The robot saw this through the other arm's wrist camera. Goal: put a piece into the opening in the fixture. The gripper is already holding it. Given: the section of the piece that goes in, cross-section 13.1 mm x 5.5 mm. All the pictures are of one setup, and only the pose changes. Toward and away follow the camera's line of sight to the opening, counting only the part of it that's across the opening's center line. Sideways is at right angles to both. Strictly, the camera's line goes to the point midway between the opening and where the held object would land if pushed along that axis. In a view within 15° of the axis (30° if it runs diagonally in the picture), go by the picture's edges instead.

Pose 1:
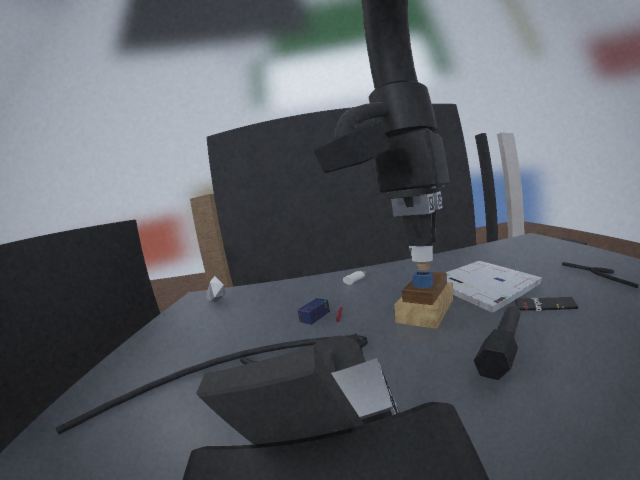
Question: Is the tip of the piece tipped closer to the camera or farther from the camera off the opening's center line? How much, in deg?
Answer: 0°

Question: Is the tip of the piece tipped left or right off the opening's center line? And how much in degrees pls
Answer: 0°

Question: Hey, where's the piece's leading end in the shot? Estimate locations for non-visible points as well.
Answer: (423,269)

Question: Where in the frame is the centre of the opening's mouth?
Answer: (422,273)

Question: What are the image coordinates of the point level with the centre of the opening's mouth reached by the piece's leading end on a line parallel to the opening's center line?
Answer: (423,272)

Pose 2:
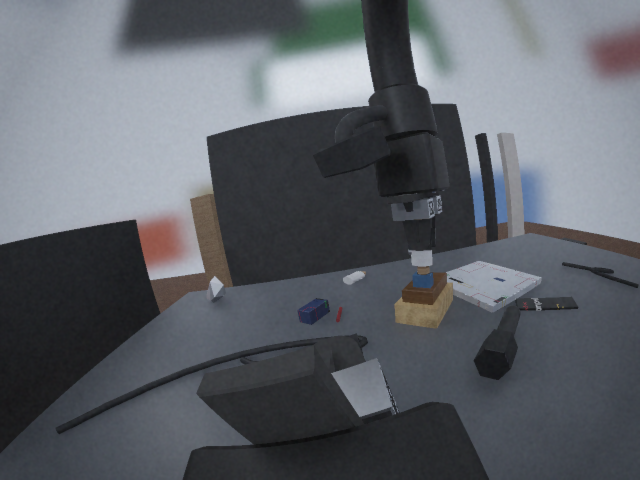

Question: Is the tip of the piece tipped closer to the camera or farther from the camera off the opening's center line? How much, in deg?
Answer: 0°

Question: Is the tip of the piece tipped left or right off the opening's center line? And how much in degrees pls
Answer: 0°

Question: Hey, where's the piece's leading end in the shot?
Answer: (422,273)

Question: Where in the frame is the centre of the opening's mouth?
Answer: (422,273)

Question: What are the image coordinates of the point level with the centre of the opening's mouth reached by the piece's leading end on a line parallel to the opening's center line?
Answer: (422,273)

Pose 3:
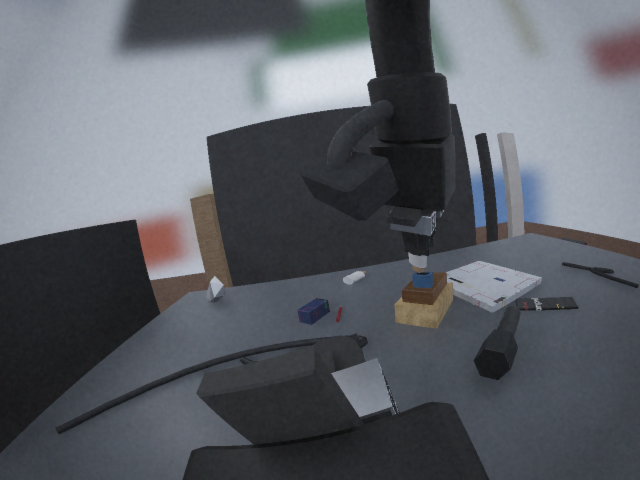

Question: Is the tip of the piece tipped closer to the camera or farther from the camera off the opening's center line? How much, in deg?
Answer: 21° farther

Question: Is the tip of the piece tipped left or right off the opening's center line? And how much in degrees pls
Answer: 4° left

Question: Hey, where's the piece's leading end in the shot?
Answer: (417,270)

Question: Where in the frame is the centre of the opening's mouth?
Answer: (422,273)

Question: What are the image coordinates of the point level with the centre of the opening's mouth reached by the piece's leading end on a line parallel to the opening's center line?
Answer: (417,273)

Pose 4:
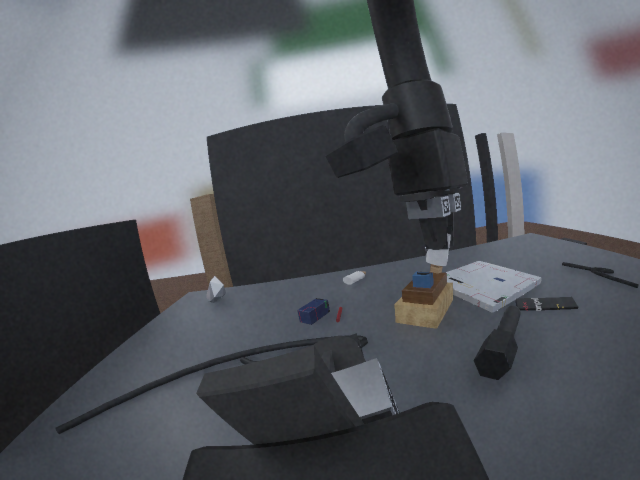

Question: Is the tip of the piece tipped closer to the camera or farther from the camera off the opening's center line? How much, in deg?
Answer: 4° farther

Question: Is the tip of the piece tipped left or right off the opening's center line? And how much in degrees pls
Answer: 11° left

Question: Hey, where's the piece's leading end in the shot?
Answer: (434,271)

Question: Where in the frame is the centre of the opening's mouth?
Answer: (422,273)

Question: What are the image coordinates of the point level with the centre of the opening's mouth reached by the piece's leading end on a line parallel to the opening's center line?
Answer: (434,273)

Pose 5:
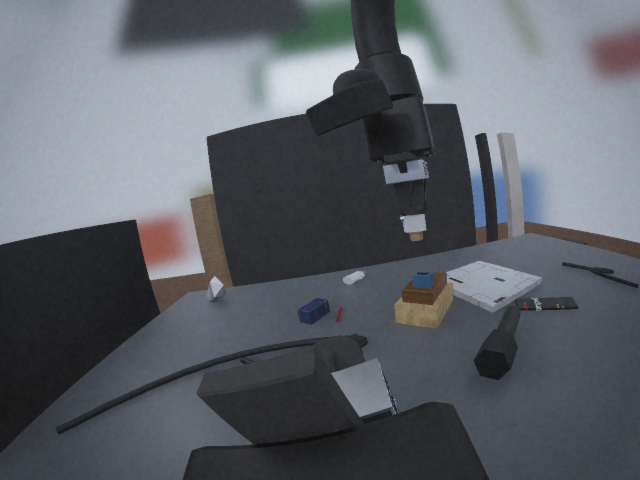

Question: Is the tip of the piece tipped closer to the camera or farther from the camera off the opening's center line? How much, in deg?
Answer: 1° farther

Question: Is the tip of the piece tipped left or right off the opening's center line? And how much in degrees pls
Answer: 1° right

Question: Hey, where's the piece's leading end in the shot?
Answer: (416,240)

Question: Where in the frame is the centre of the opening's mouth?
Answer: (422,273)

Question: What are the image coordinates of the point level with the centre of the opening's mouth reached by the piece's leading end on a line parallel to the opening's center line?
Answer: (418,273)

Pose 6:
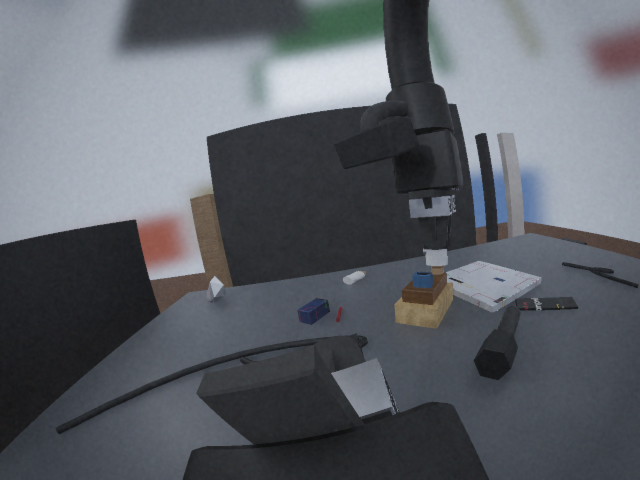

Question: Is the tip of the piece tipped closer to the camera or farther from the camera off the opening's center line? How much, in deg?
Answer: 3° closer

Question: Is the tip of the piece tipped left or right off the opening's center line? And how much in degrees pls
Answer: 1° left

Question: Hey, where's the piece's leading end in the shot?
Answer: (437,273)

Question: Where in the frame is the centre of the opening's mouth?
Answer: (422,273)

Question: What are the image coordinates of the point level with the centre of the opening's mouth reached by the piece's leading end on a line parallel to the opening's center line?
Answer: (437,273)
